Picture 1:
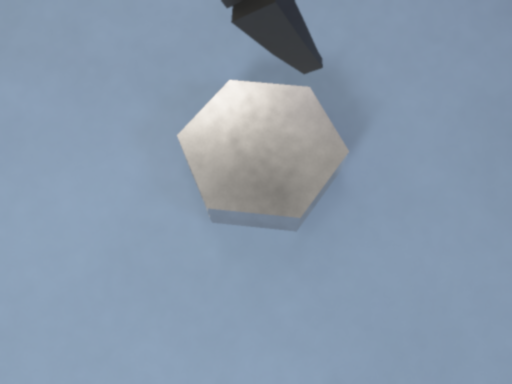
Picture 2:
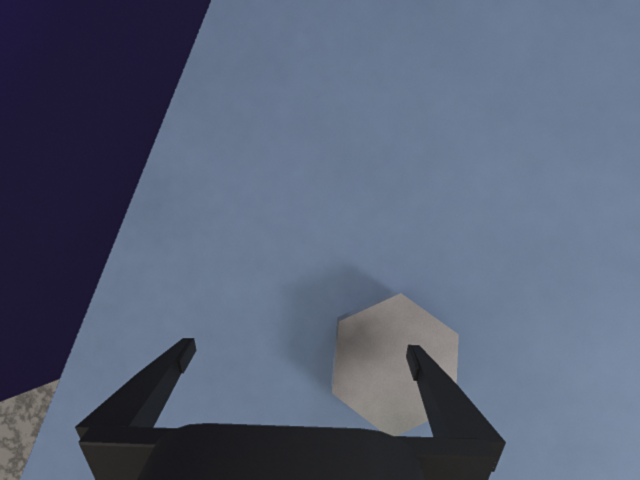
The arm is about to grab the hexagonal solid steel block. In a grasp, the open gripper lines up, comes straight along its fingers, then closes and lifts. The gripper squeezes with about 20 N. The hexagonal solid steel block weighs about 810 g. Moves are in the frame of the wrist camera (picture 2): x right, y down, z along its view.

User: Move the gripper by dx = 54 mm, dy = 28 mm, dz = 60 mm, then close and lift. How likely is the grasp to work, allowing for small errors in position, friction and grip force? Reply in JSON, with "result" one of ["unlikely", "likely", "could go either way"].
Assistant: {"result": "likely"}

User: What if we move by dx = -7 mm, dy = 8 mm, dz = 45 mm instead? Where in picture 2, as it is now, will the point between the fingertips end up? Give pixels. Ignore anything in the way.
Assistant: (294, 334)

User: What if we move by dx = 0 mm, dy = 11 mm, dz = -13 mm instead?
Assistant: (298, 383)

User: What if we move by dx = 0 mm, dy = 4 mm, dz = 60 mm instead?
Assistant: (306, 320)

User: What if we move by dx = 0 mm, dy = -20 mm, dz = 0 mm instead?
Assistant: (300, 303)
